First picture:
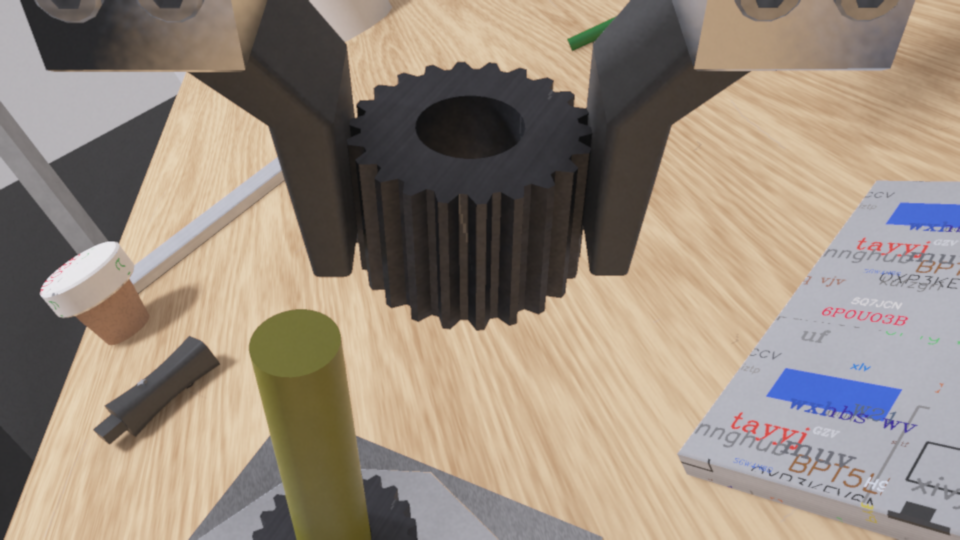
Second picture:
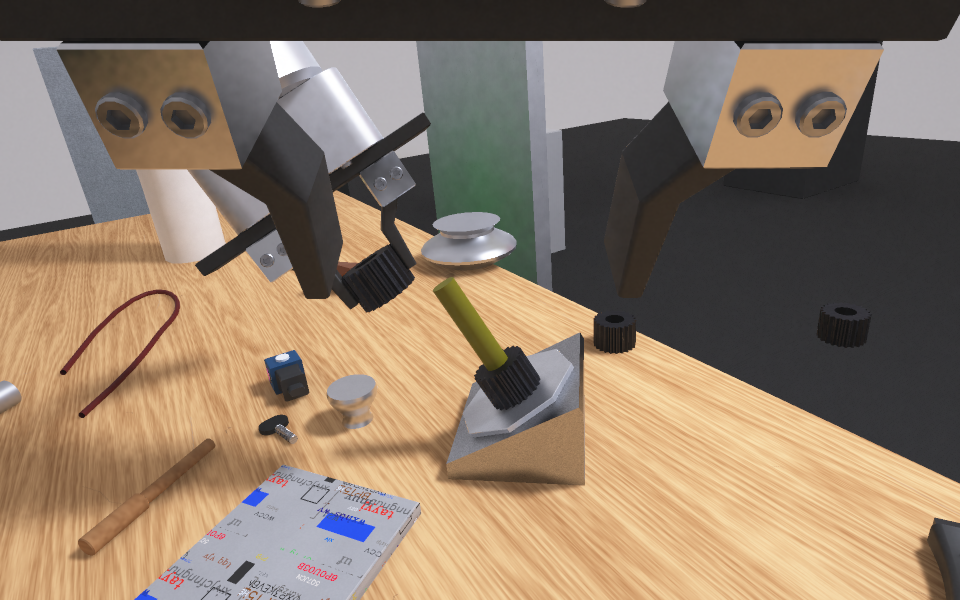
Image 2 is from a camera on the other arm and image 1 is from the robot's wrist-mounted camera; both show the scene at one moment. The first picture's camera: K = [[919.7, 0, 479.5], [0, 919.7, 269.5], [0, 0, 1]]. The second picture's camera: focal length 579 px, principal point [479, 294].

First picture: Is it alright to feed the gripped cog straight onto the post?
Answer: No. Move the gripped cog 22.7 mm left and 1.9 mm to the near side. Then guide it straight on.
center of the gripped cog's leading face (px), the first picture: [470, 250]
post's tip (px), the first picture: [295, 341]
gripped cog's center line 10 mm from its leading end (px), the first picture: [470, 185]
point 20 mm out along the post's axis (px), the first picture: [270, 221]
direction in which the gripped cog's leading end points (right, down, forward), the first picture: [-0.01, 0.73, 0.69]
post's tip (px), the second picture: [442, 284]
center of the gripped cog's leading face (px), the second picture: [390, 294]
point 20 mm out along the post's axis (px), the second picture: [418, 248]
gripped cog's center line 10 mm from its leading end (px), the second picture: [377, 276]
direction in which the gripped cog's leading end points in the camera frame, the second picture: [0.54, 0.80, 0.26]
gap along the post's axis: 11.0 mm
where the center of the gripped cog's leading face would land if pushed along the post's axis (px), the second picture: [404, 314]
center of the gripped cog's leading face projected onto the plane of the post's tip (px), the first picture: [470, 312]
